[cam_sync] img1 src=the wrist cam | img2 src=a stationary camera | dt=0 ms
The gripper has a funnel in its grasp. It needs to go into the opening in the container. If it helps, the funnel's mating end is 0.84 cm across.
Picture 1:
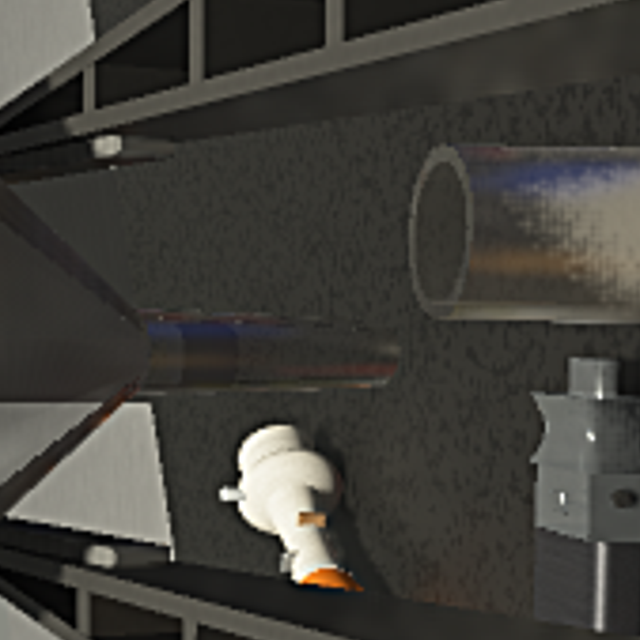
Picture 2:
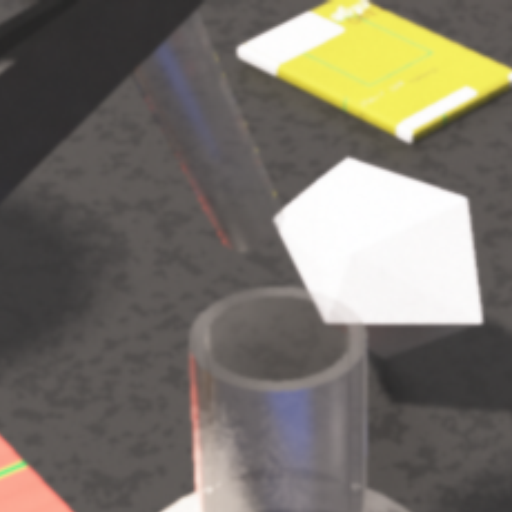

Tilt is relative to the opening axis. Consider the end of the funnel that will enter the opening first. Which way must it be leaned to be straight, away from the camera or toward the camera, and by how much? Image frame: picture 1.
Toward the camera, 21°
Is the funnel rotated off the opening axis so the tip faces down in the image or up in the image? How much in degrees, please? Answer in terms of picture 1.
0°
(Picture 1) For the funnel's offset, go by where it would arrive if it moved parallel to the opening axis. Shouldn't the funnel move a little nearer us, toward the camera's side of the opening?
Yes
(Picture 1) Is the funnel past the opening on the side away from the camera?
Yes
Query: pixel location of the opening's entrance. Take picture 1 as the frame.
(439, 232)
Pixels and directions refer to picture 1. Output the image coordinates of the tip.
(376, 353)
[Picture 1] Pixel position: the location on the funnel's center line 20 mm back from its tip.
(210, 352)
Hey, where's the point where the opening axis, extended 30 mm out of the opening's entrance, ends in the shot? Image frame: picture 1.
(137, 227)
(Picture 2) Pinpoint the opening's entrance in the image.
(277, 337)
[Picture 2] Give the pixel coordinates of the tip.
(252, 226)
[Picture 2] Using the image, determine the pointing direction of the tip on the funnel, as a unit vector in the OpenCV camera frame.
[0.32, 0.60, 0.73]
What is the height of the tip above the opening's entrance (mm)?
4.6
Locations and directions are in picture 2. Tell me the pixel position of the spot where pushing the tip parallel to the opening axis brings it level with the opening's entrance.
(253, 264)
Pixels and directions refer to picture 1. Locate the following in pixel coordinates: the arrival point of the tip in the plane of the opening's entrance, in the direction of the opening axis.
(421, 354)
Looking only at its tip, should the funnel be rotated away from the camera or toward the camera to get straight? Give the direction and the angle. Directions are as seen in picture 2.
Toward the camera, 10°
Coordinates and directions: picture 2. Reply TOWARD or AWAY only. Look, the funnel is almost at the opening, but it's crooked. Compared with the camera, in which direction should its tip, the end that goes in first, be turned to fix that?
TOWARD
